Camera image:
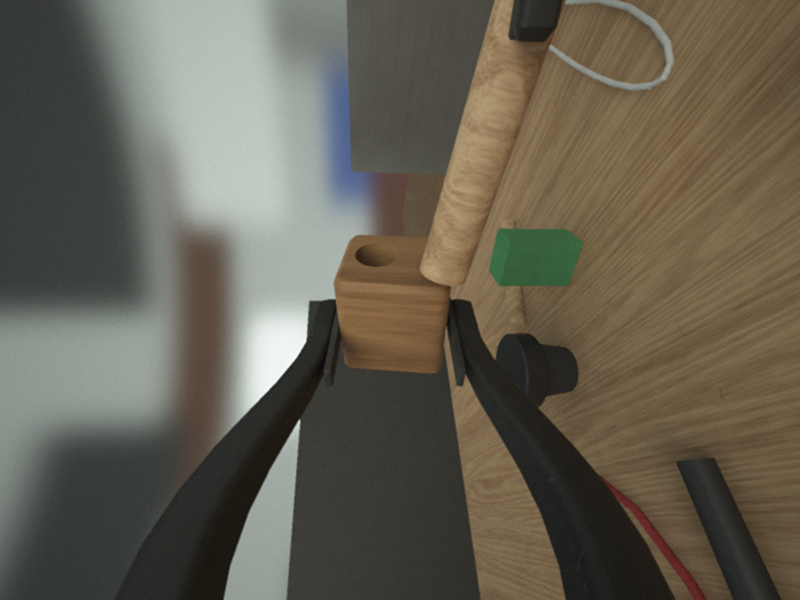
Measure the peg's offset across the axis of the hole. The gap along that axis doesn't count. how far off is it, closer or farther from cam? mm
closer, 11.6 mm

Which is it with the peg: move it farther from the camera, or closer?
Move it farther from the camera, 11.6 mm.

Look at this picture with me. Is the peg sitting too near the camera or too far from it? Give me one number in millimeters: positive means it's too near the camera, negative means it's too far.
+11.6 mm

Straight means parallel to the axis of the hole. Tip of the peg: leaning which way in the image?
Left

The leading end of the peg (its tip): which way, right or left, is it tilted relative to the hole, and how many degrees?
Left, 12°

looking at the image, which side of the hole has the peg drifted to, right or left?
right

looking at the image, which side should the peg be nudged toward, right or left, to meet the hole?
left

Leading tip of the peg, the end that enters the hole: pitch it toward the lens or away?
Away

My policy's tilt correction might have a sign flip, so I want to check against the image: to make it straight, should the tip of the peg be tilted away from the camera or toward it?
The tip should be tilted away from the camera.

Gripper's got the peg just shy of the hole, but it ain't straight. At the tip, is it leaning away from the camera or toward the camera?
Toward
